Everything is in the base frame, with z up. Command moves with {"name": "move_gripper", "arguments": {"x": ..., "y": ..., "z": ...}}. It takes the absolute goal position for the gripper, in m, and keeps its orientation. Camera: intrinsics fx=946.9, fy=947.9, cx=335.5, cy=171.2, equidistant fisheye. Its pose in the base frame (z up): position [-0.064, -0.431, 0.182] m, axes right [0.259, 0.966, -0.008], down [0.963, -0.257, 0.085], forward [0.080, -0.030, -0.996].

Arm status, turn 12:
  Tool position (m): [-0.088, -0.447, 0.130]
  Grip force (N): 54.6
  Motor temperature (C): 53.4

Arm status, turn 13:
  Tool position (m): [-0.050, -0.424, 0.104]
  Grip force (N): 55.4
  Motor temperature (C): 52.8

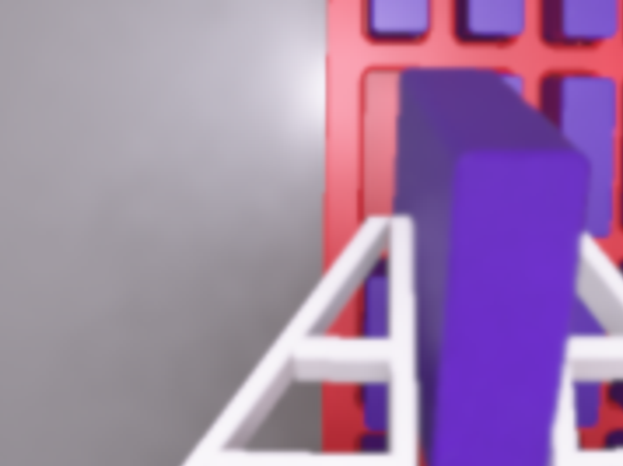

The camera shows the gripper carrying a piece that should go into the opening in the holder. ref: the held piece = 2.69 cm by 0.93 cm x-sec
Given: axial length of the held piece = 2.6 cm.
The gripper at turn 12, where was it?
[-0.088, -0.447, 0.130]

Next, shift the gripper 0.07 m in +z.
{"name": "move_gripper", "arguments": {"x": -0.050, "y": -0.424, "z": 0.174}}
